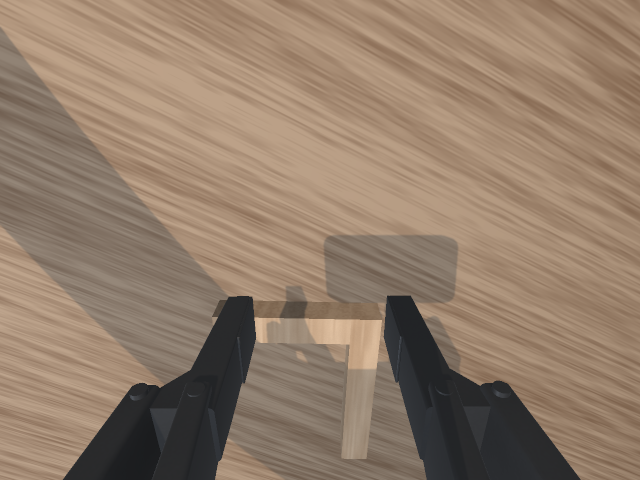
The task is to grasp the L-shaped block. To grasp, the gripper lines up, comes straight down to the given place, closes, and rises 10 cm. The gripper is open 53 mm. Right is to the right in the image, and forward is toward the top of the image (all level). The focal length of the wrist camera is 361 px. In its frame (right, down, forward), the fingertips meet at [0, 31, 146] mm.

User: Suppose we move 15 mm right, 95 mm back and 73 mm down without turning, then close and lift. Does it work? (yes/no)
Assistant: yes
